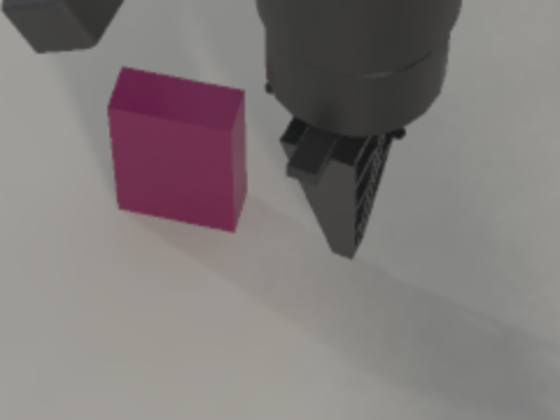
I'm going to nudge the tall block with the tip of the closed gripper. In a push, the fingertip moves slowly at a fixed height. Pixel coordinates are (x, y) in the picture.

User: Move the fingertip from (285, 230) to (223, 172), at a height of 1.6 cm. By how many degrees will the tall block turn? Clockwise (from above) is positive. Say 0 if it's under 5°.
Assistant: -11
